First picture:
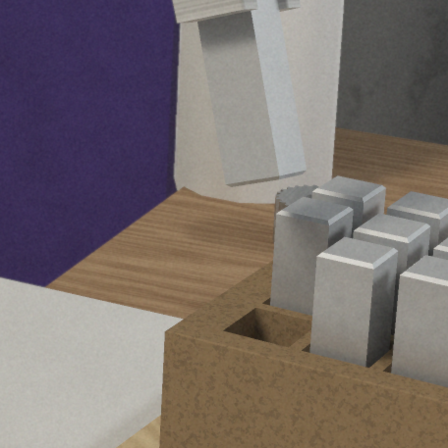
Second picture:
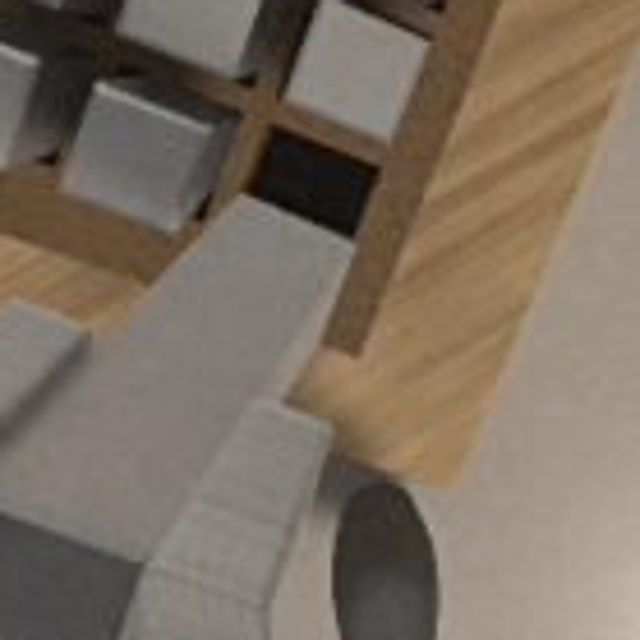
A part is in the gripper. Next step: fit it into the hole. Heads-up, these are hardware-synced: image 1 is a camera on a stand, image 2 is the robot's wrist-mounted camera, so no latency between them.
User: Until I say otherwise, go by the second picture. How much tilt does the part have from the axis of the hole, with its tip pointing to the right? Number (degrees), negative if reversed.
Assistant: 16
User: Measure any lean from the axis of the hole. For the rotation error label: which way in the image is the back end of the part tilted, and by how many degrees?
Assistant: Left, 16°
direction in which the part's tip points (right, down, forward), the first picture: [0.17, 0.99, 0.03]
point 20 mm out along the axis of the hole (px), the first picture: (276, 256)
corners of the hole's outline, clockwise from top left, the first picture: (222, 330), (255, 307), (320, 323), (288, 347)
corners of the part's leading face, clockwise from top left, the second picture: (248, 199), (350, 243), (317, 328), (219, 287)
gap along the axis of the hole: 40.3 mm
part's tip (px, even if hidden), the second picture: (283, 265)
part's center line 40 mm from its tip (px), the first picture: (240, 29)
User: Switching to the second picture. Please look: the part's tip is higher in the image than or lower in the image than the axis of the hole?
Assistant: lower
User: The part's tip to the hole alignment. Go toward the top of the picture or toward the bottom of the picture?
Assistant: up
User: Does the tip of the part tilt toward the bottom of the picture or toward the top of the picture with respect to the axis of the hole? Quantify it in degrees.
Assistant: up, 14 degrees
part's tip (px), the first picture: (267, 180)
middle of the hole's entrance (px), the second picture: (304, 199)
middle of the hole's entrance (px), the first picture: (271, 327)
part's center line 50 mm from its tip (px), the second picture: (121, 480)
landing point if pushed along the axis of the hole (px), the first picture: (257, 323)
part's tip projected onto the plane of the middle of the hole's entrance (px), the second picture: (295, 222)
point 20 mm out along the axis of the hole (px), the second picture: (300, 215)
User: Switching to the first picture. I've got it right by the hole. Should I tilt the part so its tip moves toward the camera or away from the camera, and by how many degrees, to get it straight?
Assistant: Tip away from the camera, 17°
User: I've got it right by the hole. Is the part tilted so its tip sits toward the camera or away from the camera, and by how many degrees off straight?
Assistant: Tip toward the camera, 17°
